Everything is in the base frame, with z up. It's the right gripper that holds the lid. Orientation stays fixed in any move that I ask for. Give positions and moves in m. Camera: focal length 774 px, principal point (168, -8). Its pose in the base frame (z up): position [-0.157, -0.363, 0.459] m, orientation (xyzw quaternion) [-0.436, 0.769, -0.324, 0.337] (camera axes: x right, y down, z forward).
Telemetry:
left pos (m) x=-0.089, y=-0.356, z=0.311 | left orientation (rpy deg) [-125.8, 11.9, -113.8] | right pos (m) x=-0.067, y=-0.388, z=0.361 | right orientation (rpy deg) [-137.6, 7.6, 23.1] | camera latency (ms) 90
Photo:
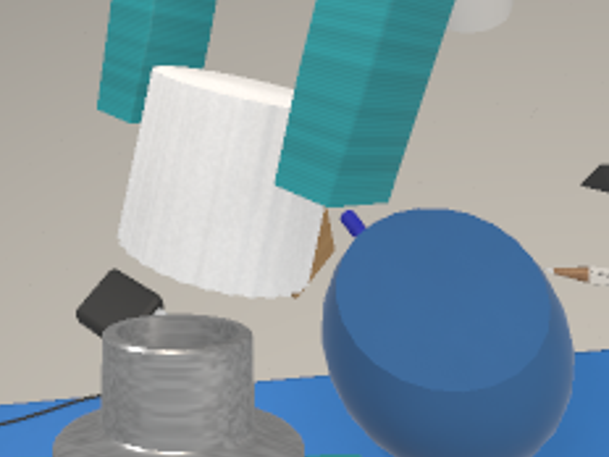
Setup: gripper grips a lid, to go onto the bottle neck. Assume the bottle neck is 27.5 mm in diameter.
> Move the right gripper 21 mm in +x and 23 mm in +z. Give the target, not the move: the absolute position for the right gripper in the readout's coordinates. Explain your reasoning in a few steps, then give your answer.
Now at x=-0.067, y=-0.388, z=0.361
Move by x=0.021, y=0.000, z=0.023
x: -0.067 + 0.021 = -0.046
y: -0.388 + 0.000 = -0.388
z: 0.361 + 0.023 = 0.384
Final answer: x=-0.046, y=-0.388, z=0.384
